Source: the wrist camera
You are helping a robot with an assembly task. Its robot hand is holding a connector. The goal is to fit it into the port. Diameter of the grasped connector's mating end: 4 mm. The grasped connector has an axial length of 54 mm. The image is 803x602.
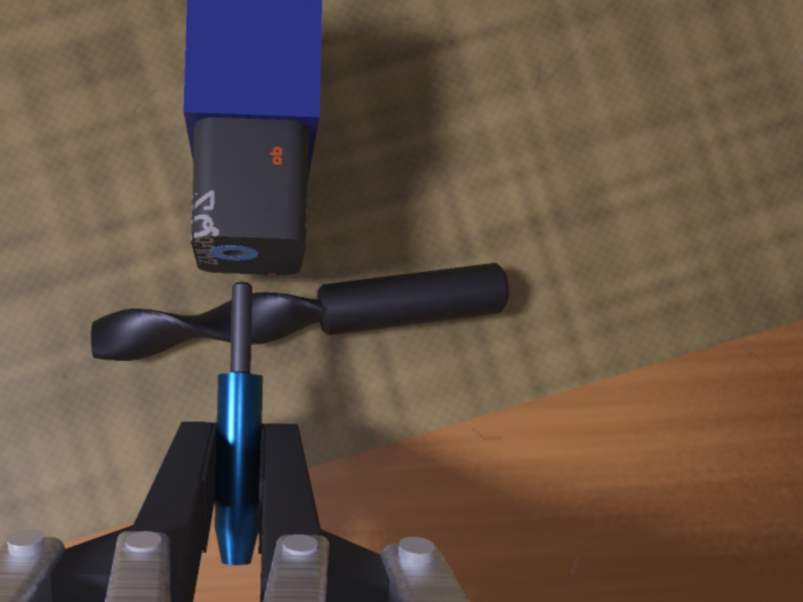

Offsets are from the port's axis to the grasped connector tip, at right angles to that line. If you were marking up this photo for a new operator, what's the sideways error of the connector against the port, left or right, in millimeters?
Right, 1.8 mm
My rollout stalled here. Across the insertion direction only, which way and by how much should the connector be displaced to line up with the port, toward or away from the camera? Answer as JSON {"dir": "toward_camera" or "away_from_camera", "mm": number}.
{"dir": "toward_camera", "mm": 1.2}
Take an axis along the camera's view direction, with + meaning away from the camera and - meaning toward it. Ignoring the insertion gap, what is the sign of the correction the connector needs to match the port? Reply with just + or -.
-
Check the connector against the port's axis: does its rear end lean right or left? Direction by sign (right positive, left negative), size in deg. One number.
0
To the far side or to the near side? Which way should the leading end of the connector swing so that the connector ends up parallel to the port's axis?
Far side
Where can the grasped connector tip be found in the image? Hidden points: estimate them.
(242, 283)
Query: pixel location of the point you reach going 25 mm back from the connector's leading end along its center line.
(239, 411)
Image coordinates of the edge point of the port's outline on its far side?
(234, 256)
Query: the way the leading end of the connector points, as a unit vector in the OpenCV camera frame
[0.02, -1.00, 0.02]
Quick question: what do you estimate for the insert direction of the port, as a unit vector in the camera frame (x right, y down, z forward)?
[0.02, -1.00, 0.06]
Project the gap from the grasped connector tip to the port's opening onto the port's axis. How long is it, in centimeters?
0.56 cm
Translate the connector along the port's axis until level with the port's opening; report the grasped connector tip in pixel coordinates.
(243, 255)
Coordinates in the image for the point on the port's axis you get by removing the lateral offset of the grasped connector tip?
(233, 281)
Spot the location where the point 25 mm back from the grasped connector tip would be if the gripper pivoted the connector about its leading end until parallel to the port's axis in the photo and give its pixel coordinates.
(238, 410)
